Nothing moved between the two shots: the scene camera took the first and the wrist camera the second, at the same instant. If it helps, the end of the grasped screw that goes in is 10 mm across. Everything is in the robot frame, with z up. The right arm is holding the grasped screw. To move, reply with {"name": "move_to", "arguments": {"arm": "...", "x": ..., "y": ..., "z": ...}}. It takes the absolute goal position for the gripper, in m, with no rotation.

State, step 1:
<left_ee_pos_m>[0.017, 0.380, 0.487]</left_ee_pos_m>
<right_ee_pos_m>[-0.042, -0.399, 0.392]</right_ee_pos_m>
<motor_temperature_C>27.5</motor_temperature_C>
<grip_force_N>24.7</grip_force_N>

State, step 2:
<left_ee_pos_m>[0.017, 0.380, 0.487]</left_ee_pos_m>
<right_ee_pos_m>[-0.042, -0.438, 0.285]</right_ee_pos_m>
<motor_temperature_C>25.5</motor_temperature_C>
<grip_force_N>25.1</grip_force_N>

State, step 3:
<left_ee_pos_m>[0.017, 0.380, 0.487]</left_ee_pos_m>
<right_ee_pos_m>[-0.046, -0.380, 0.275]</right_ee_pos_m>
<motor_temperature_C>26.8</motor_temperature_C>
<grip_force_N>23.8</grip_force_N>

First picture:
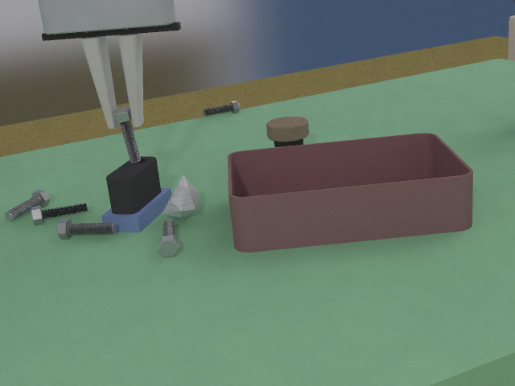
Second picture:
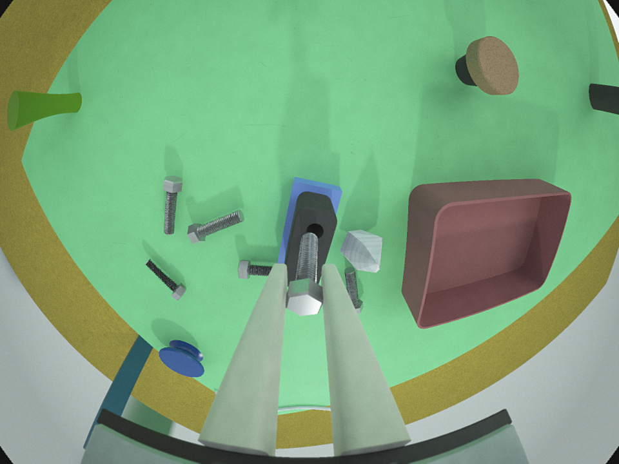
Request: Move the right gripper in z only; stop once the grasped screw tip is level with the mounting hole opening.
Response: {"name": "move_to", "arguments": {"arm": "right", "x": -0.046, "y": -0.380, "z": 0.273}}
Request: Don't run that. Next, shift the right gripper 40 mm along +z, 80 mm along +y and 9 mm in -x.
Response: {"name": "move_to", "arguments": {"arm": "right", "x": -0.055, "y": -0.300, "z": 0.315}}
